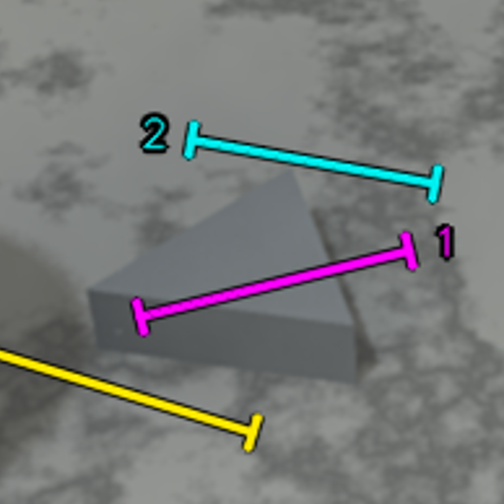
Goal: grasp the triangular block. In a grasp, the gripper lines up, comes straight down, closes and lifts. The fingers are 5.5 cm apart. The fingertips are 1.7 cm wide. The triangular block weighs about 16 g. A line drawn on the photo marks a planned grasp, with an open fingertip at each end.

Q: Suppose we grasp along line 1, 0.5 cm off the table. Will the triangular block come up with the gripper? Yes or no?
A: No
